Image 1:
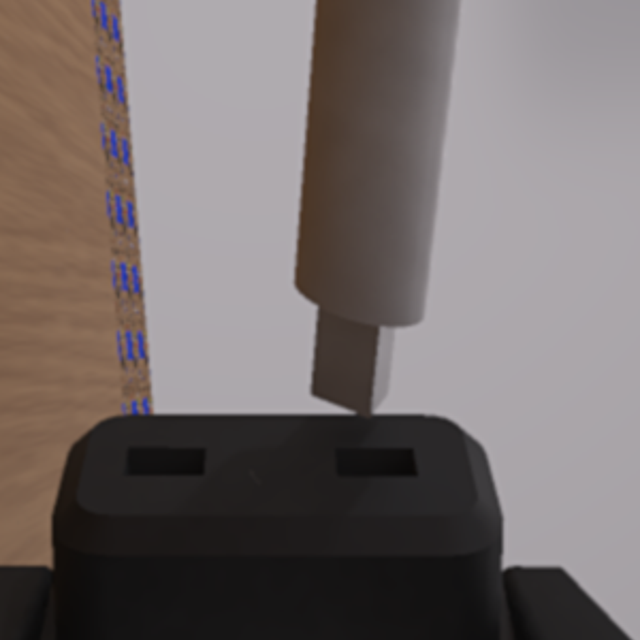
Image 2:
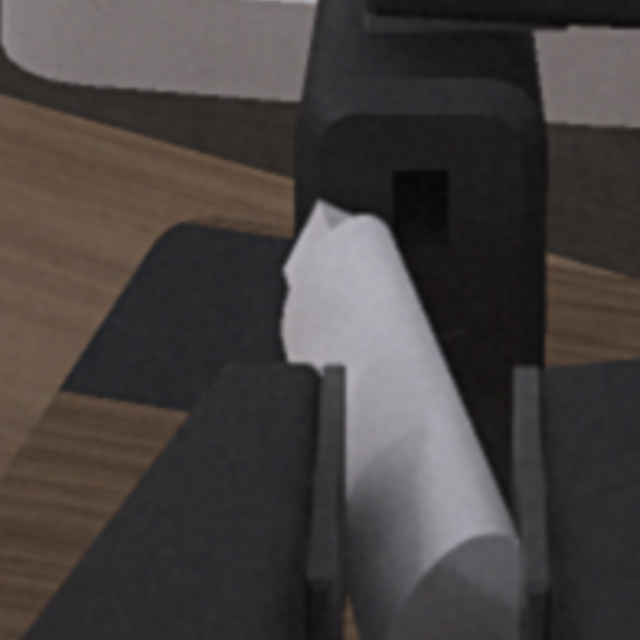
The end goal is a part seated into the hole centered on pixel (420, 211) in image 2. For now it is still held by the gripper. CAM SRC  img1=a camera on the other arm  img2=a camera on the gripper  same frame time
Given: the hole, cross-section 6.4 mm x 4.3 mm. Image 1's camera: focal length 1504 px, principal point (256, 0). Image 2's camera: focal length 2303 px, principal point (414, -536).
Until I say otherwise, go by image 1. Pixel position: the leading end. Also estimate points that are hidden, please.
(349, 396)

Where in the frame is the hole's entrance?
(375, 461)

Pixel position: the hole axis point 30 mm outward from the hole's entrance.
(380, 99)

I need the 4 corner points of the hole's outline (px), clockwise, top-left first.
(334, 447), (413, 447), (418, 476), (336, 476)

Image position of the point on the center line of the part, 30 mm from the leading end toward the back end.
(380, 73)

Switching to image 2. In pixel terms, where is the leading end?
(322, 243)

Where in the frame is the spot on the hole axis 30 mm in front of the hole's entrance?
(416, 404)

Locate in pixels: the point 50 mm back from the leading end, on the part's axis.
(431, 571)

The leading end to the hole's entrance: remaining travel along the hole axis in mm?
1.8 mm

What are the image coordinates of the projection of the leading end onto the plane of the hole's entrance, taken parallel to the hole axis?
(323, 233)

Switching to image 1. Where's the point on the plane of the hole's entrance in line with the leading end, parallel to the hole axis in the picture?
(348, 416)

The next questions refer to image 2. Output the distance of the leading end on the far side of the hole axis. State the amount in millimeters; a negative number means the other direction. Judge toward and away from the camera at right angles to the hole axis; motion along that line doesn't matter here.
2.2

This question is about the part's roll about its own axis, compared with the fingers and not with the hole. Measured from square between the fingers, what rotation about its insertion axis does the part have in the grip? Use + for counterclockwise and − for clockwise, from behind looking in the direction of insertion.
-28°

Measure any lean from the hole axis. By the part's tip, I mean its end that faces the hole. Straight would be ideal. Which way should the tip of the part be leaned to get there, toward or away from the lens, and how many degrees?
Toward the lens, 4°

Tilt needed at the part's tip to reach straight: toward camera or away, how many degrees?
Toward, 4°

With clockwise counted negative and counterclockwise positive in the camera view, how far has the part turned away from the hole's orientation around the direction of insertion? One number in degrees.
-28°

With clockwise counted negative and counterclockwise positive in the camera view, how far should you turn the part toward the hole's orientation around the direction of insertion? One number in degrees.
+28°

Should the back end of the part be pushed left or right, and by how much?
Left, 9°

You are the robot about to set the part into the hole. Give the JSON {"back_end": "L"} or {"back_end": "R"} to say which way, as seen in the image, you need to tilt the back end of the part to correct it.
{"back_end": "L"}
